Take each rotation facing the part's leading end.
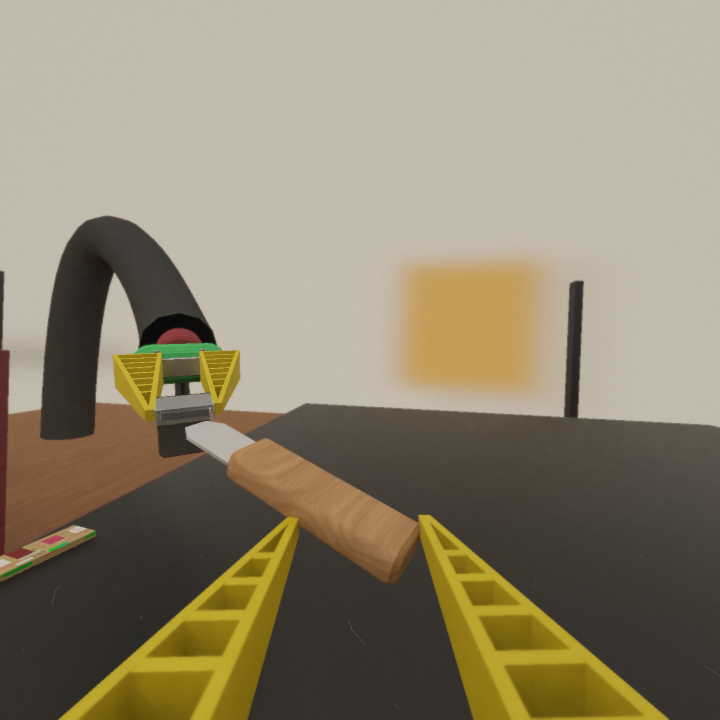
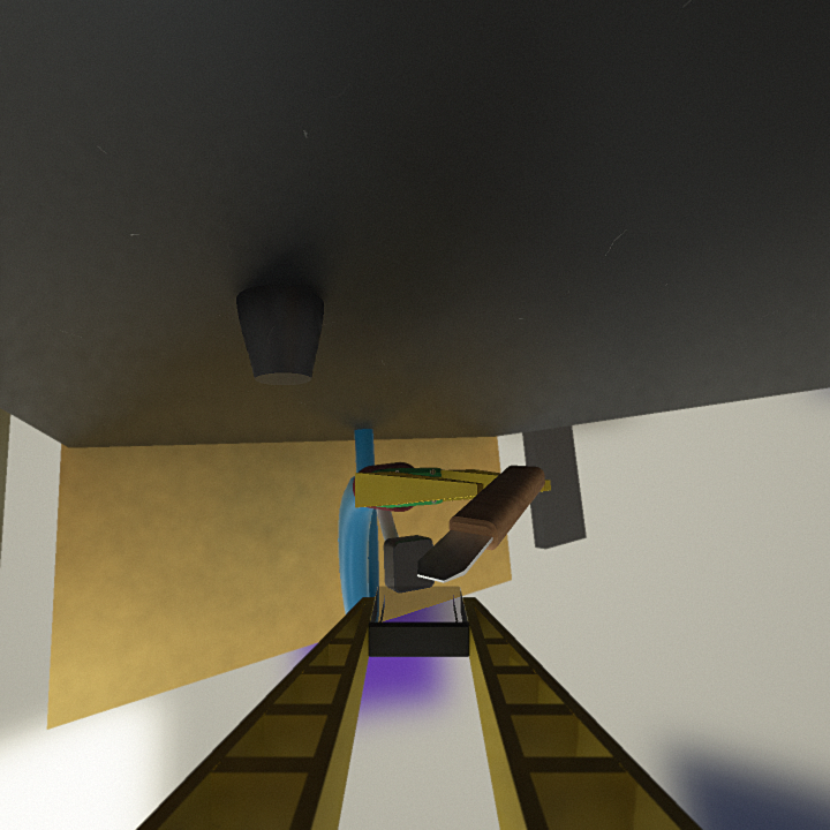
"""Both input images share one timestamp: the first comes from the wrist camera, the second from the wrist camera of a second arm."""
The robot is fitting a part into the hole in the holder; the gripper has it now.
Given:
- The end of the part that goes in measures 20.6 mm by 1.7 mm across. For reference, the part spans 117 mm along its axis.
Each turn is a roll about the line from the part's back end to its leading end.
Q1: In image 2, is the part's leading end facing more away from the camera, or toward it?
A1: Toward
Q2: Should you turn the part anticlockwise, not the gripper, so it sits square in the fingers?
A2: No
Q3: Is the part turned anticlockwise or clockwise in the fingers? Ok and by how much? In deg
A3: Anticlockwise, 23°
